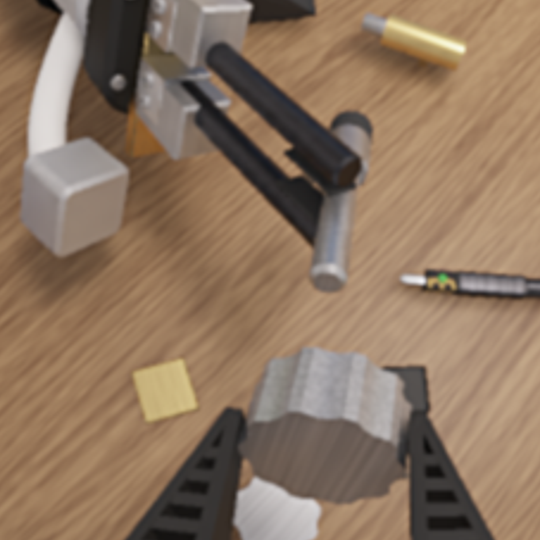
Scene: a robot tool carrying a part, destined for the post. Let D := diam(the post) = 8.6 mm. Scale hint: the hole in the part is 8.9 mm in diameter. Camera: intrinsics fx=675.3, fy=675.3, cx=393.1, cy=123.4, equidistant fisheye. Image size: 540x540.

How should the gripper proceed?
Swing the part's back end 3° right, pivoting on its leading end. Move the part 4.0 mm left and 3.3 mm closer to the camera. Then guide it straight on.

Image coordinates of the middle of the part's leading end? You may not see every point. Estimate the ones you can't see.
(332, 400)

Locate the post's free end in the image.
(327, 282)

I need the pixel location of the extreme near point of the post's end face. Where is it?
(328, 272)

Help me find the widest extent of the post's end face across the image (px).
28 px

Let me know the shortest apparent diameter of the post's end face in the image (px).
21 px

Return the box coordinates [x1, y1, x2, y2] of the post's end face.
[313, 271, 341, 293]

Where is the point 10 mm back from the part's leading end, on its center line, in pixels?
(324, 442)

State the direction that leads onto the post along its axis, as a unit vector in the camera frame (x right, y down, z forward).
[0.02, -0.46, 0.89]

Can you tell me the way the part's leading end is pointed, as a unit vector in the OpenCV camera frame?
[0.07, -0.46, 0.88]

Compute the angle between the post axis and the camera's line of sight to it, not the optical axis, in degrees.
41°

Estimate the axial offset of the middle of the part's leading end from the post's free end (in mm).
29.4 mm

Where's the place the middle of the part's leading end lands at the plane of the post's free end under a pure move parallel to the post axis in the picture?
(344, 296)

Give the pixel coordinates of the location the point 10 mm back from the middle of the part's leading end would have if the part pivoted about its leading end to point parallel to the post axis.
(327, 442)
